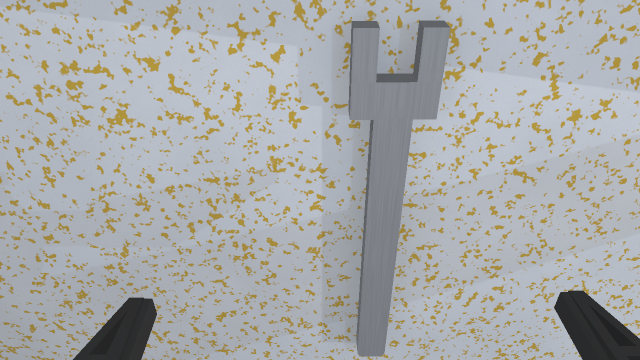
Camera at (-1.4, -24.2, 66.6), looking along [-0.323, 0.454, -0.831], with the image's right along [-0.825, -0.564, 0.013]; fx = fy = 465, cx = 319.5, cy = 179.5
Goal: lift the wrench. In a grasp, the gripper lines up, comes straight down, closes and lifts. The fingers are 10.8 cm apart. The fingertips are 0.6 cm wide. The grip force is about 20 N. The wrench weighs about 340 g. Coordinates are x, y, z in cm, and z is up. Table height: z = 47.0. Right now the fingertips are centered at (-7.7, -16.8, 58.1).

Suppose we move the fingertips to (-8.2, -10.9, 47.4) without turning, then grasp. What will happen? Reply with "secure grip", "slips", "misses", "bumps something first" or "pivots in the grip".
bumps something first

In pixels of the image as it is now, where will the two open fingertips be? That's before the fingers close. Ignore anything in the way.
(175, 213) and (383, 210)

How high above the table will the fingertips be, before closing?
0.4 cm

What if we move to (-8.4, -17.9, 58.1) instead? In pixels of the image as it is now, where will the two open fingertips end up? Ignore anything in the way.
(196, 291) and (606, 284)

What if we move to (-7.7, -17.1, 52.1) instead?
(203, 175) and (494, 171)

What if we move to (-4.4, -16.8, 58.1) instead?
(25, 254) and (465, 247)

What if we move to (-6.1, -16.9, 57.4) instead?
(107, 259) and (508, 253)

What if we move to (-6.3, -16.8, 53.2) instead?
(155, 180) and (467, 175)

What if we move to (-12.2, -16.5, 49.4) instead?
(297, 196) and (533, 192)
